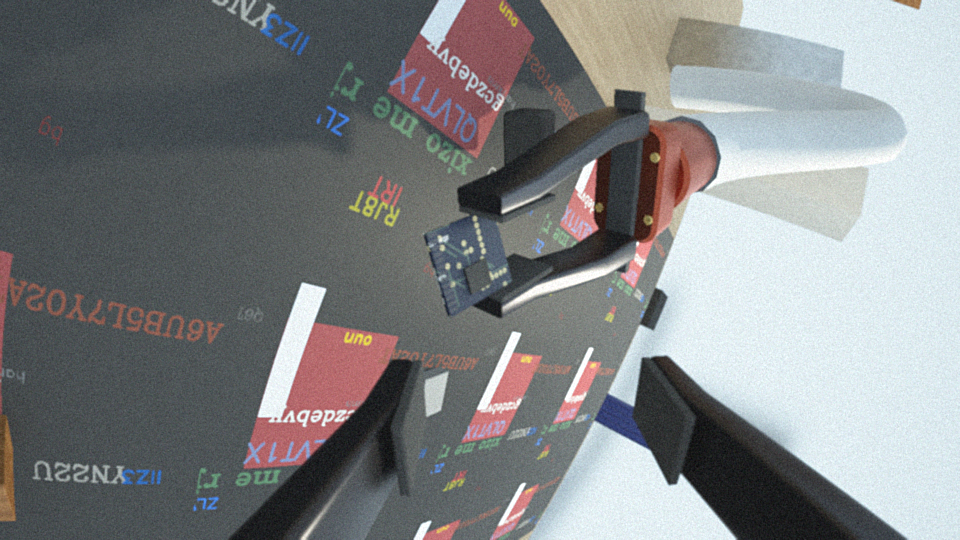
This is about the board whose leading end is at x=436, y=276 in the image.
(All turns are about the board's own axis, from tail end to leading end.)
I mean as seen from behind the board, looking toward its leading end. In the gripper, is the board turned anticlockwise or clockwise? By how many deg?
clockwise, 18°

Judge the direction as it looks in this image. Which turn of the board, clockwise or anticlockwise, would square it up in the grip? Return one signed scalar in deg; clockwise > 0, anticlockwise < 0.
18

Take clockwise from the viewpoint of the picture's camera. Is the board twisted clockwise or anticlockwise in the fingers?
anticlockwise
